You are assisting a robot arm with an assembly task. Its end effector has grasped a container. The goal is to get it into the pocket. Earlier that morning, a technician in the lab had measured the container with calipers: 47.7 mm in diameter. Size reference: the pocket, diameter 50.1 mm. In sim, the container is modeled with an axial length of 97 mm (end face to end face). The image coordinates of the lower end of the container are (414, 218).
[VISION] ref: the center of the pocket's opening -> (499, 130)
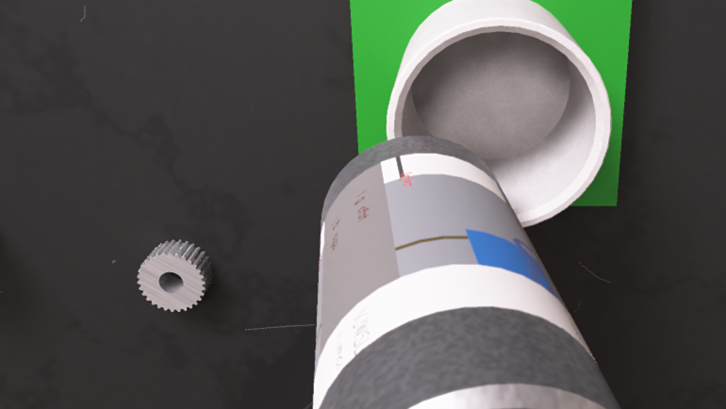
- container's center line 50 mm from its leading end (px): (440, 332)
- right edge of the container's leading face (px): (495, 212)
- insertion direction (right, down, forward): [0.00, -0.33, 0.94]
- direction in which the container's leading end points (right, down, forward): [-0.16, -0.34, 0.93]
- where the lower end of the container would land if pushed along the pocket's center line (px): (414, 212)
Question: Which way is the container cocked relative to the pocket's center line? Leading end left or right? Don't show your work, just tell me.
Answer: left
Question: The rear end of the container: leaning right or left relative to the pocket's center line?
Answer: right
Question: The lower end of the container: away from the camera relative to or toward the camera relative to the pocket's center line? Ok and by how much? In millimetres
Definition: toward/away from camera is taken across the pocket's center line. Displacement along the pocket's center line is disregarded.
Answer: away, 23.0 mm
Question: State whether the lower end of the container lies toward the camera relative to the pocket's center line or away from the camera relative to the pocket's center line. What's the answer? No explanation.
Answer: away
